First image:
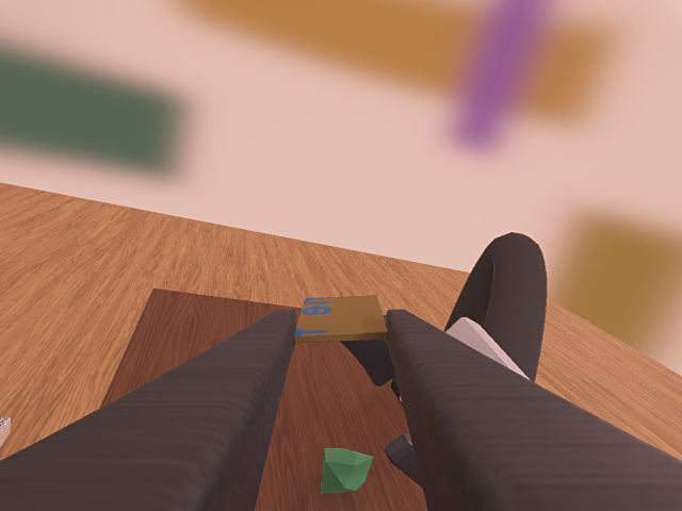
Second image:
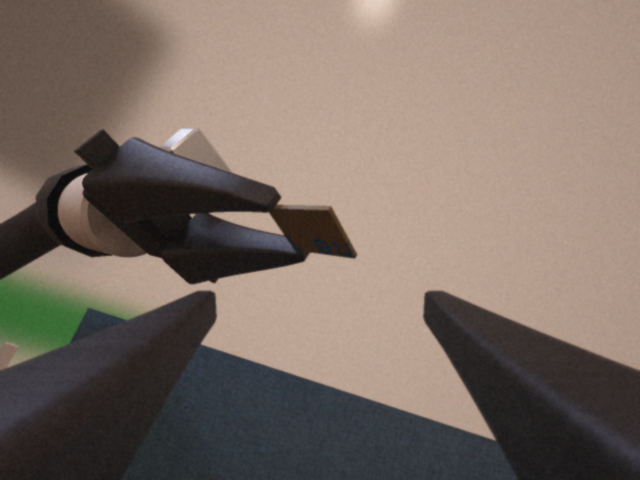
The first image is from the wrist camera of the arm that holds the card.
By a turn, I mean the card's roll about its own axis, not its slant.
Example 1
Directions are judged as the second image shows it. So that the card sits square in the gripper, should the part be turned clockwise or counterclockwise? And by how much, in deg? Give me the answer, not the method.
3 degrees counterclockwise
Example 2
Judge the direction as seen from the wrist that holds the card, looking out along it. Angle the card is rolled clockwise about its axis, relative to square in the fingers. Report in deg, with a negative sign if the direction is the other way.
-3
